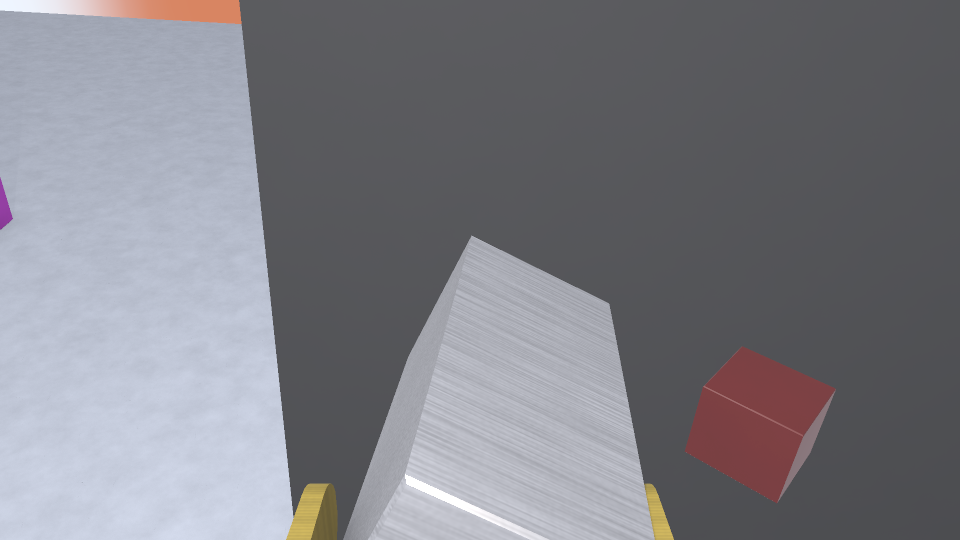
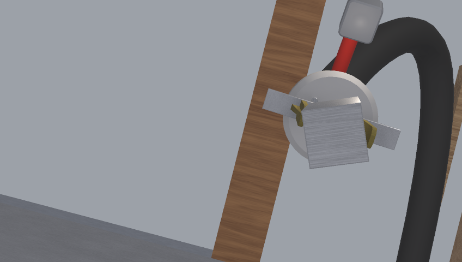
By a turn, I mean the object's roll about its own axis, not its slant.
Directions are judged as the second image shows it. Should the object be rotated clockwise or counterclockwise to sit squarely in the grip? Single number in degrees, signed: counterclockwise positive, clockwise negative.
-26
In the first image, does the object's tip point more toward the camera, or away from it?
Away
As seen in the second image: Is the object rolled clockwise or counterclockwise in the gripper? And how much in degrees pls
26° counterclockwise
